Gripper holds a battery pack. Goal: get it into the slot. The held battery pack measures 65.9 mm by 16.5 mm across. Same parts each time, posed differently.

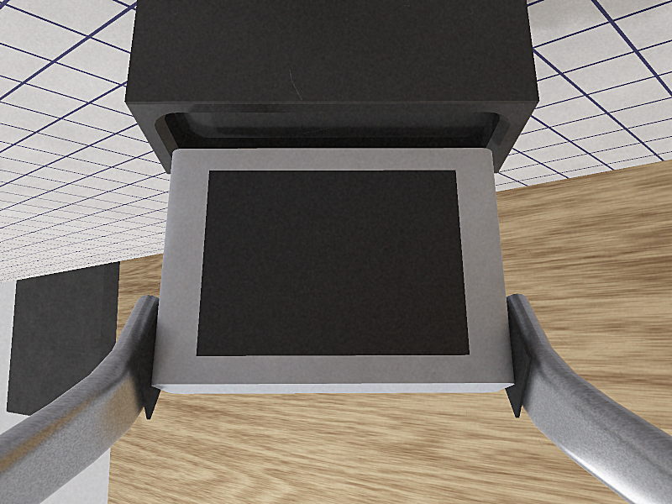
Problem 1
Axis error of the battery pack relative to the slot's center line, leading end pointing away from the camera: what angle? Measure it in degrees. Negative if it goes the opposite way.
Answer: 0
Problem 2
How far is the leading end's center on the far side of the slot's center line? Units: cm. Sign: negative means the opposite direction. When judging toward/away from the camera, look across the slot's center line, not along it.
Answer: 0.00
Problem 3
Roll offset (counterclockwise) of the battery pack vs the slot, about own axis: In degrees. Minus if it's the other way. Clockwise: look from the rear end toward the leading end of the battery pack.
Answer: 0
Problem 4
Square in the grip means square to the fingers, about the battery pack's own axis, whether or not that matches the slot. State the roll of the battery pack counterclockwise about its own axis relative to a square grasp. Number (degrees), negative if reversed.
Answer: 0
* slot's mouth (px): (332,142)
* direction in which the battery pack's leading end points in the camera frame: [0.00, -0.95, 0.32]
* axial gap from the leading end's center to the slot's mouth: 0.58 cm

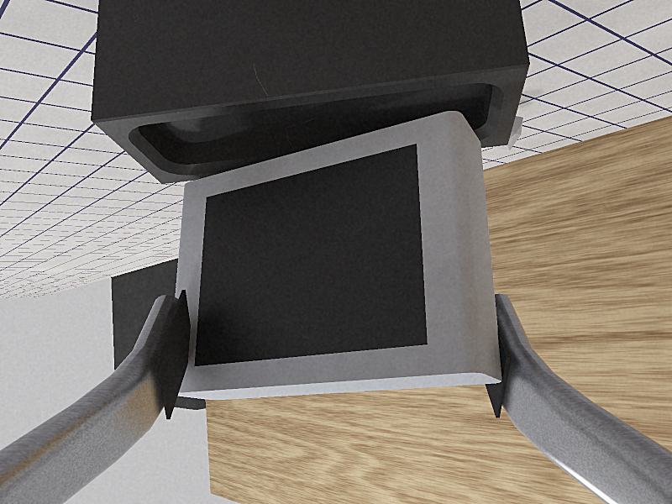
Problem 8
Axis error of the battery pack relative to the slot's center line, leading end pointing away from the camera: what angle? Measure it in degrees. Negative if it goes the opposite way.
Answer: 2
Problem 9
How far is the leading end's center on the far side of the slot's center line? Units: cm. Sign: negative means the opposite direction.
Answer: 0.79
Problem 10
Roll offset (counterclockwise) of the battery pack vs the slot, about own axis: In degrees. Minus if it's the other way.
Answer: 20
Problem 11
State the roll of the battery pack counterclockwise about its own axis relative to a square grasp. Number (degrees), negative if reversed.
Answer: 29
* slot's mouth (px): (315,135)
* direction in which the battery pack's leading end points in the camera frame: [0.00, -0.95, 0.32]
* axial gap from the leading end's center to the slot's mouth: 0.36 cm

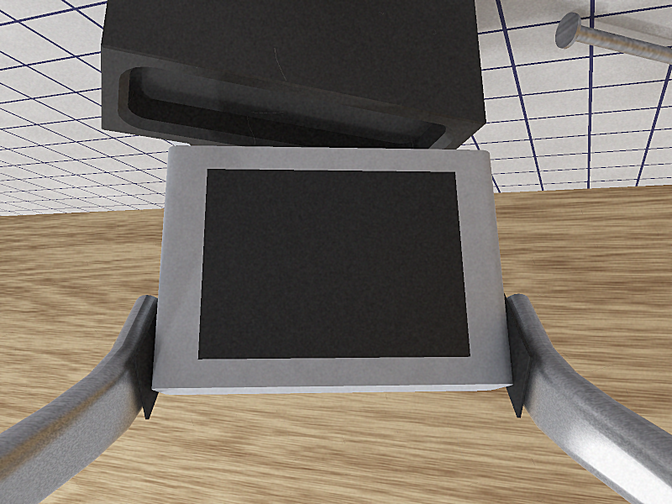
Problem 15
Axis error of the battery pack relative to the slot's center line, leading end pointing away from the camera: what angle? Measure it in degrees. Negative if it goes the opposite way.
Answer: -2
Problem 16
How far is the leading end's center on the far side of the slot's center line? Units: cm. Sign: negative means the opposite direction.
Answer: -0.32
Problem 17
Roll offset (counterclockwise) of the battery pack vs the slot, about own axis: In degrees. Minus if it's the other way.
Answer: 16
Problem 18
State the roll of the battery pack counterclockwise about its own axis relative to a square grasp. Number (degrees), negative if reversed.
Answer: -4
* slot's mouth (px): (292,127)
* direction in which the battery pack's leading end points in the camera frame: [-0.02, -0.96, 0.29]
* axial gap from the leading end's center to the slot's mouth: 1.09 cm

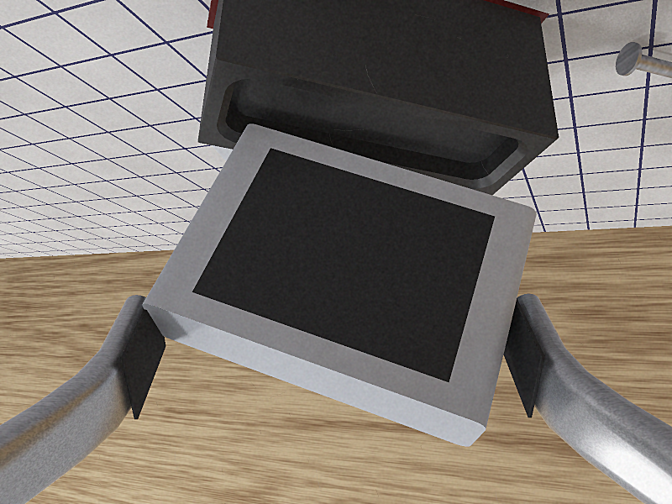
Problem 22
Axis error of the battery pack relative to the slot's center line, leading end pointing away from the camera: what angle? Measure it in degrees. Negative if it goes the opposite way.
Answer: 8
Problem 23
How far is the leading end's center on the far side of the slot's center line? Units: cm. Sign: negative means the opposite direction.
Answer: -0.33
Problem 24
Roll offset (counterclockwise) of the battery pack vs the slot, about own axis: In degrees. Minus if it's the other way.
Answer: 18
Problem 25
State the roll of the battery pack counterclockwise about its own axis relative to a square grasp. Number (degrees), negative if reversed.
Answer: -1
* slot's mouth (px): (375,141)
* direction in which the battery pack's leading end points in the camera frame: [0.34, -0.81, 0.48]
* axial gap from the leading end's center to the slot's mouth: 1.46 cm

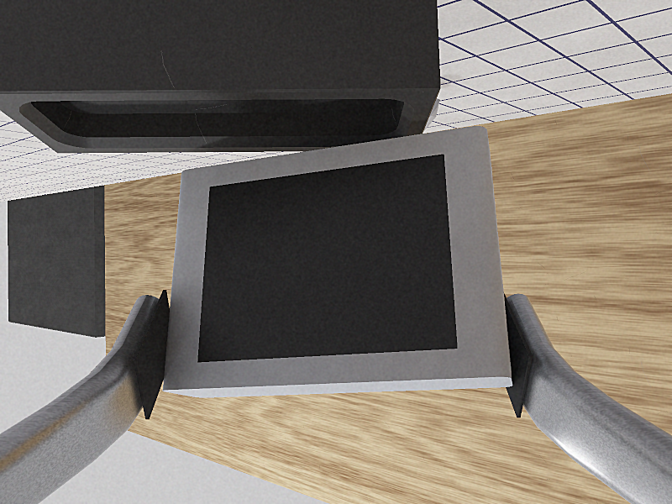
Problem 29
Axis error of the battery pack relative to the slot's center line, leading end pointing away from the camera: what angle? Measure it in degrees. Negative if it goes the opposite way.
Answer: 9
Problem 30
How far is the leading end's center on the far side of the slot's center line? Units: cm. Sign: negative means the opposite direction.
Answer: 0.91
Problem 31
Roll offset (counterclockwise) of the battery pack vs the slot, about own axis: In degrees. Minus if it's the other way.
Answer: 17
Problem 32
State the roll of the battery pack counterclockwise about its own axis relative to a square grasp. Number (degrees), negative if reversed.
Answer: 17
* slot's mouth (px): (224,126)
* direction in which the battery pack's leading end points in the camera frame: [0.00, -0.95, 0.32]
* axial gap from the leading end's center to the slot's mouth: 0.50 cm

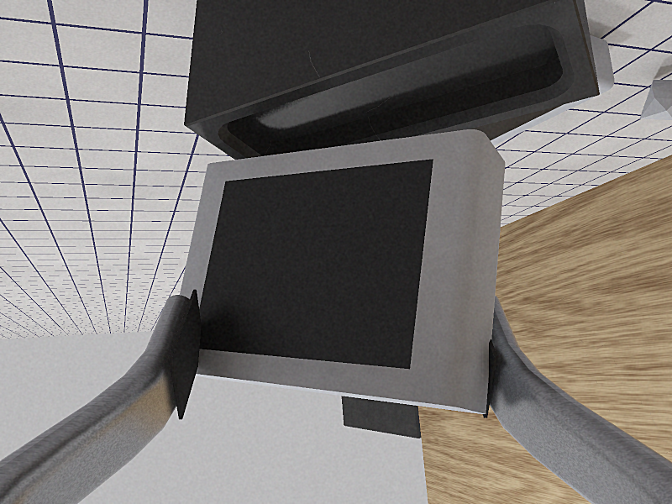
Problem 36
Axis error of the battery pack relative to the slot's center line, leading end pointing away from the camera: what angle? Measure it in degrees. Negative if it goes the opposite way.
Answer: -4
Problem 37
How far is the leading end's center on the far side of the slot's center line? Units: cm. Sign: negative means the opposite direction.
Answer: 0.52
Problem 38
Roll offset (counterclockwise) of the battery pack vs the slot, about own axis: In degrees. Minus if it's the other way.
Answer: 2
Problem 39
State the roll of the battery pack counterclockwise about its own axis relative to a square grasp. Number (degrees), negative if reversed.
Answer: 32
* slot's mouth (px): (382,111)
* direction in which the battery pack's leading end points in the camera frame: [0.14, -0.96, 0.26]
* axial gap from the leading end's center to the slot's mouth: 0.95 cm

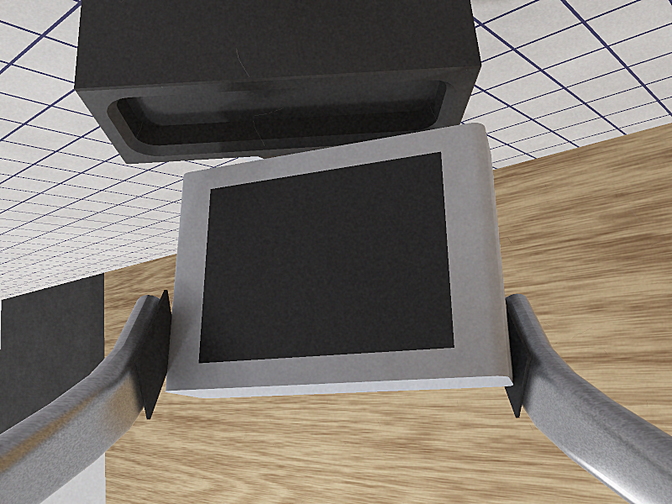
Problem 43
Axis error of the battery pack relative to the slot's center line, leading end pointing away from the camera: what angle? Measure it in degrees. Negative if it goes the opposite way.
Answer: -1
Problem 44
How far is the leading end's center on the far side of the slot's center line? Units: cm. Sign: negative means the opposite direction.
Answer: -0.03
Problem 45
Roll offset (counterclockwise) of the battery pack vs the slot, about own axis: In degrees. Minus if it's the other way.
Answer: 20
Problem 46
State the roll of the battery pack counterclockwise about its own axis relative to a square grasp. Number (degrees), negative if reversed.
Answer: 20
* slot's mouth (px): (285,121)
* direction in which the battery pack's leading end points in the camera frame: [0.00, -0.95, 0.32]
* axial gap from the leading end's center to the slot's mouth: 1.21 cm

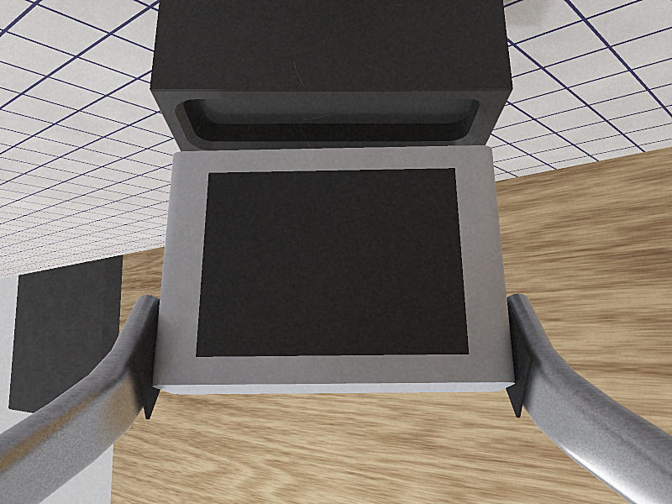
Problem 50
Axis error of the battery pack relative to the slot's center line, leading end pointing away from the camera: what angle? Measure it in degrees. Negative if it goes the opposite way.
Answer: 0
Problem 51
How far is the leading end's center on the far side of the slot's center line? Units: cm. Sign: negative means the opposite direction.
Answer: -1.36
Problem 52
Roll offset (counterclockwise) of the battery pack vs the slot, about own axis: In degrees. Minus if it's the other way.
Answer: 2
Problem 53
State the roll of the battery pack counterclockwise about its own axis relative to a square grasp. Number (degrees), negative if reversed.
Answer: 2
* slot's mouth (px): (331,127)
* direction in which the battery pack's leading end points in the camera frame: [0.00, -0.95, 0.32]
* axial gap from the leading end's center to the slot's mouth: 1.78 cm
